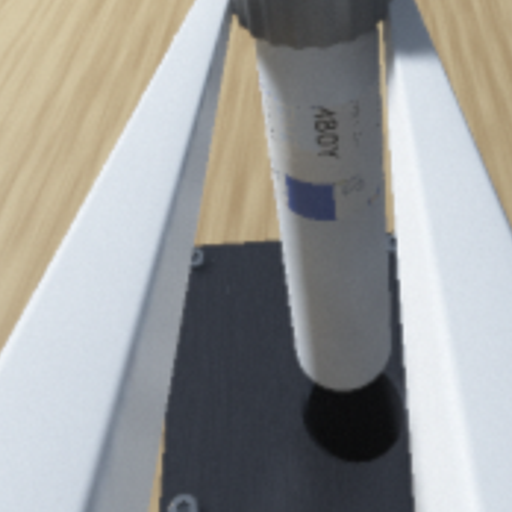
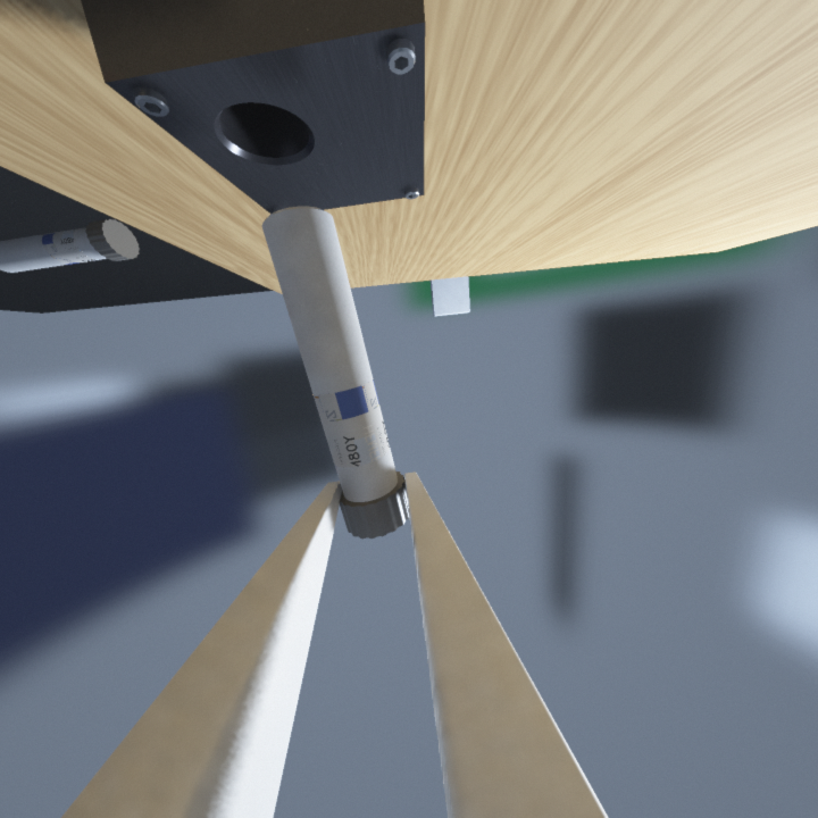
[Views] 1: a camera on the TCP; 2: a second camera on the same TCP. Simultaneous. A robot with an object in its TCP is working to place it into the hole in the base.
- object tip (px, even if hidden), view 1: (343, 345)
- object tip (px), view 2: (297, 221)
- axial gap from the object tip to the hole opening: 21 mm
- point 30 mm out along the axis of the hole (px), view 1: (363, 332)
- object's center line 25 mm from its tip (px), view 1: (337, 275)
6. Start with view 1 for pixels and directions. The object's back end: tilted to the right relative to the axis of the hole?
no
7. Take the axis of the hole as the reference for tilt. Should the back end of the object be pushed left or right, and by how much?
Right, 6°
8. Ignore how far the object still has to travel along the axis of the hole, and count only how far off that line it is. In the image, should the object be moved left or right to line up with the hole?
Right
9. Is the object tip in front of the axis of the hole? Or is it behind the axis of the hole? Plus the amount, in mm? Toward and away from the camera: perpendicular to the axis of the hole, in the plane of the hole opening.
behind, 2 mm
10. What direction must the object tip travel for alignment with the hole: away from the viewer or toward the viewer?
toward
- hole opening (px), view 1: (355, 406)
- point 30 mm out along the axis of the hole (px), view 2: (288, 249)
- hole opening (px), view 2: (267, 138)
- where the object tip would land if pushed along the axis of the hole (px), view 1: (339, 396)
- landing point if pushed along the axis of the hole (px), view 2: (283, 142)
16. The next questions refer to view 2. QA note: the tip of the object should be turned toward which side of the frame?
Right
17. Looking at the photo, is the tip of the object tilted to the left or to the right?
To the left.
